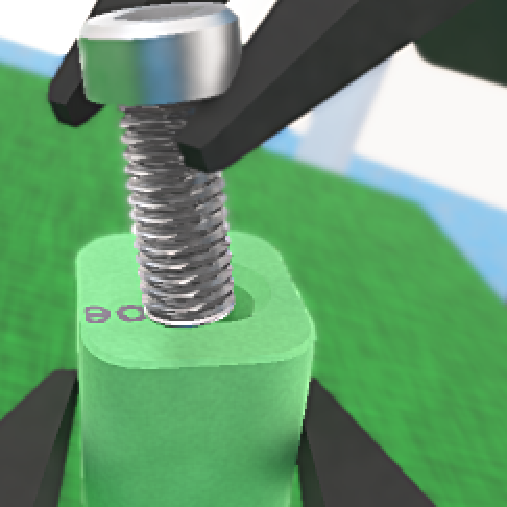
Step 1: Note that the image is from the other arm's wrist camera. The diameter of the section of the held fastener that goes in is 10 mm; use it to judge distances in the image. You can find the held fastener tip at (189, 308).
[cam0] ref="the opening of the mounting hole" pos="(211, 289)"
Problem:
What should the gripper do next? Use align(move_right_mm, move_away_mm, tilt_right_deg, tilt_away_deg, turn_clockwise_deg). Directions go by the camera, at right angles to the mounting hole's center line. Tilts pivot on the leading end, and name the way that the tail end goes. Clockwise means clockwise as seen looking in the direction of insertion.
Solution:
align(2.3, 13.8, 8, -5, 0)
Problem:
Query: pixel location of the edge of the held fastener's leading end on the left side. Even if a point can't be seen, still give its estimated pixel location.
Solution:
(144, 311)
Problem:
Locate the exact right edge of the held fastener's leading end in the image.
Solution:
(234, 305)
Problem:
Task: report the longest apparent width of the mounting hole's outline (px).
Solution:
90 px
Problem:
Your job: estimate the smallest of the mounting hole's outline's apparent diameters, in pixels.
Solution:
47 px
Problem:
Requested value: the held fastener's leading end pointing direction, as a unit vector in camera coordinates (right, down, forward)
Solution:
[0.10, 0.93, 0.37]
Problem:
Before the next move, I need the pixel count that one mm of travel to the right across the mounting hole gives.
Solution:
8.2
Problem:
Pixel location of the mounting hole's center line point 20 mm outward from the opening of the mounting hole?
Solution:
(220, 136)
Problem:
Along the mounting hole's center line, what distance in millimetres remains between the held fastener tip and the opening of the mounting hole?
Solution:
5.8 mm
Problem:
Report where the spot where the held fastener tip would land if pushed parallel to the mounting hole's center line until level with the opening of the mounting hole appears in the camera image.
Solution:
(186, 353)
